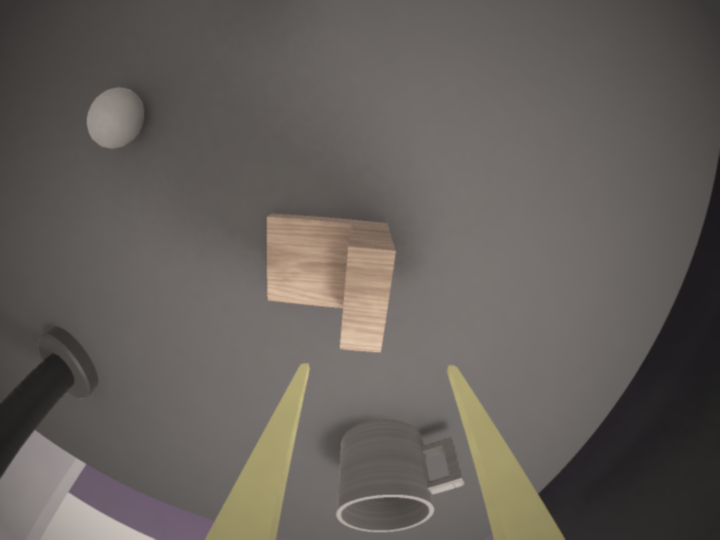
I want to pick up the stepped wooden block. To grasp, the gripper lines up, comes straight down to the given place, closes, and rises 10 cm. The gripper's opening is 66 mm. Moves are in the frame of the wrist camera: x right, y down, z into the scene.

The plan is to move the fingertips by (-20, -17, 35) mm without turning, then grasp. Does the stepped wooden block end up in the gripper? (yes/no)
yes

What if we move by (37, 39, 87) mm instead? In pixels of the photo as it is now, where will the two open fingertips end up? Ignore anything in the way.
(377, 381) and (460, 379)

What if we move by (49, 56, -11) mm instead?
(410, 475) and (528, 461)
